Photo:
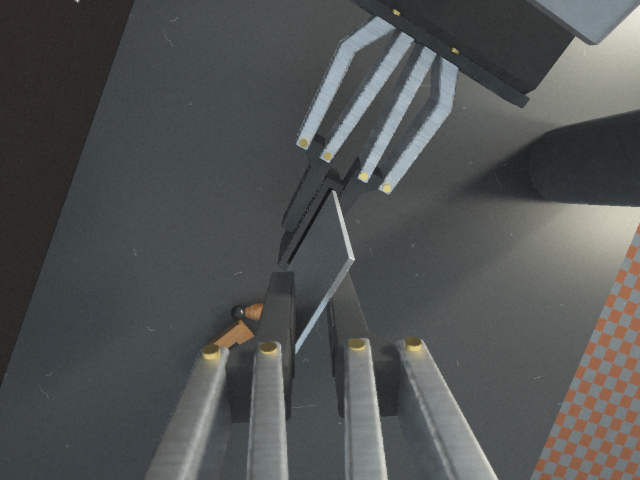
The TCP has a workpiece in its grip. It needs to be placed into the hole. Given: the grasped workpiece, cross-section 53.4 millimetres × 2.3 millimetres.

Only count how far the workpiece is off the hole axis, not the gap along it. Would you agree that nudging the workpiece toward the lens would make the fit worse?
Yes
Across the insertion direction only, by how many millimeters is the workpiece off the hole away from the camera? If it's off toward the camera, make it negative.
-5.3 mm
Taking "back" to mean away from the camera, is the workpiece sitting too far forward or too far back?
too far forward
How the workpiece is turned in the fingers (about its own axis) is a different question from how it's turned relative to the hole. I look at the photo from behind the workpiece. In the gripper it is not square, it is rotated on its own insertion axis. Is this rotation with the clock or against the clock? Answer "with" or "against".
with
